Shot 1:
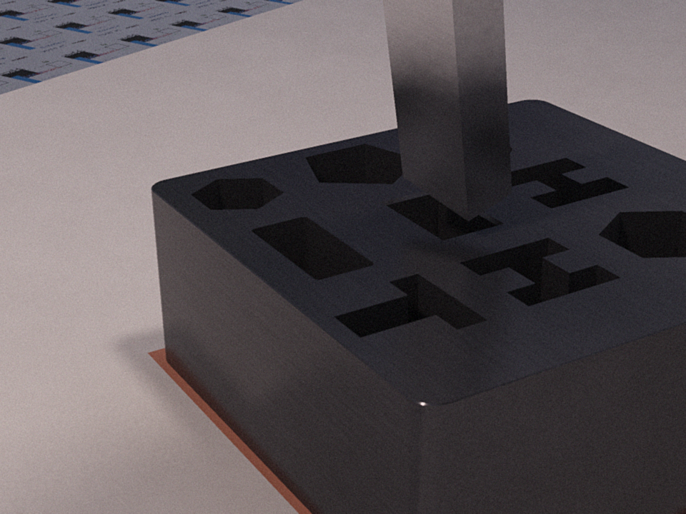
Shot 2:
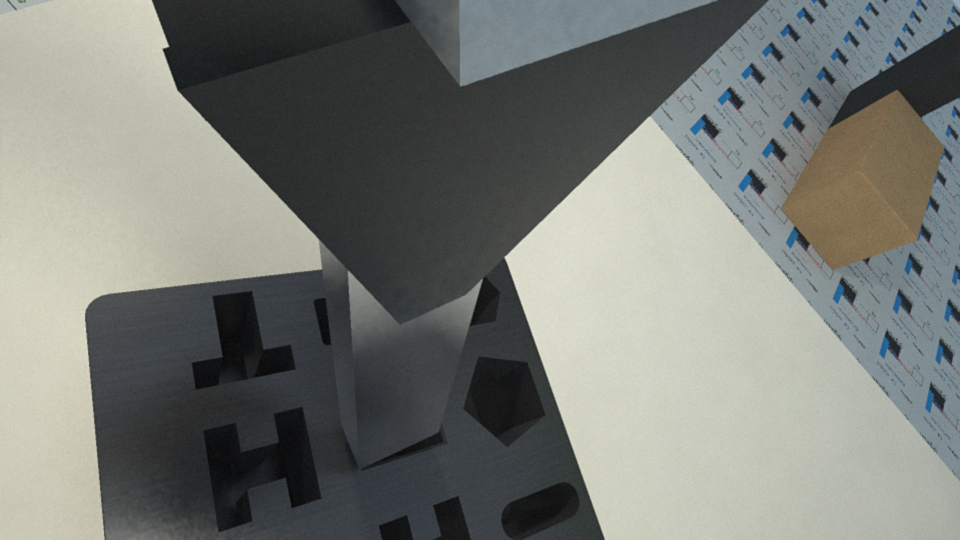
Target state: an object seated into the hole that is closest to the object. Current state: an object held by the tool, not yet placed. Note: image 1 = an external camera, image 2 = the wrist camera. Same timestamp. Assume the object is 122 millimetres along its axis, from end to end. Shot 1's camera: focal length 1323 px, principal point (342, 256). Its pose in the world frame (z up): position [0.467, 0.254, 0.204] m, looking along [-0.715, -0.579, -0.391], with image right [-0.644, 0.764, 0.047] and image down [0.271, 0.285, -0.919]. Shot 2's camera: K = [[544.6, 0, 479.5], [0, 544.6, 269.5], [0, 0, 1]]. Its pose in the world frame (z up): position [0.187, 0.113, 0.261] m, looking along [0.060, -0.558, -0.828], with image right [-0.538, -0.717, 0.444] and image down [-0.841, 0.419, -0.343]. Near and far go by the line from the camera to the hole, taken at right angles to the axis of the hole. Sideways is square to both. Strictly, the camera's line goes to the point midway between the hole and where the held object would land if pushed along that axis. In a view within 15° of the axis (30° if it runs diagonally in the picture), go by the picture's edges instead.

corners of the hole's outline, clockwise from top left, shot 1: (385, 202), (438, 189), (499, 223), (444, 238)
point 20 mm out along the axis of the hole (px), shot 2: (416, 416)
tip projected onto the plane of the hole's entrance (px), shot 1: (456, 219)
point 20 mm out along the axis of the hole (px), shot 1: (442, 148)
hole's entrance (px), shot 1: (441, 212)
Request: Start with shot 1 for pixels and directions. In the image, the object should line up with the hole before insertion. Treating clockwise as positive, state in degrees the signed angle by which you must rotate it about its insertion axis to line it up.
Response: +6°
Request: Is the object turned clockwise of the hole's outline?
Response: No.
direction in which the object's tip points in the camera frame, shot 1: [0.12, 0.73, 0.67]
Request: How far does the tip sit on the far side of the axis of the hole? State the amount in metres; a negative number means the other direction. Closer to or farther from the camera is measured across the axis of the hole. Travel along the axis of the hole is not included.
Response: -0.0048
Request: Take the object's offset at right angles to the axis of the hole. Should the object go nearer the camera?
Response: No
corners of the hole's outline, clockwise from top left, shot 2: (350, 411), (430, 391), (444, 441), (363, 467)
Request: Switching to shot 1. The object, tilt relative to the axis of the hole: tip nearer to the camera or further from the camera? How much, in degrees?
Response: further, 17 deg
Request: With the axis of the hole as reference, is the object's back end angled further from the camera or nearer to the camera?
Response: nearer
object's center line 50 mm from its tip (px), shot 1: (445, 41)
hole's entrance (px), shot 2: (398, 427)
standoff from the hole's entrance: 0.0097 m
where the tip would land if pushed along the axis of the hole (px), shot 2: (382, 434)
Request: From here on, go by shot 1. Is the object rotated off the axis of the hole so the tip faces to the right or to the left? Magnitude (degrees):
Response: right, 4 deg
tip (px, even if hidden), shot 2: (390, 429)
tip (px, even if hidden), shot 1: (456, 188)
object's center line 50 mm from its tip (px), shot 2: (395, 363)
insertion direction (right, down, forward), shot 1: [0.02, 0.90, 0.43]
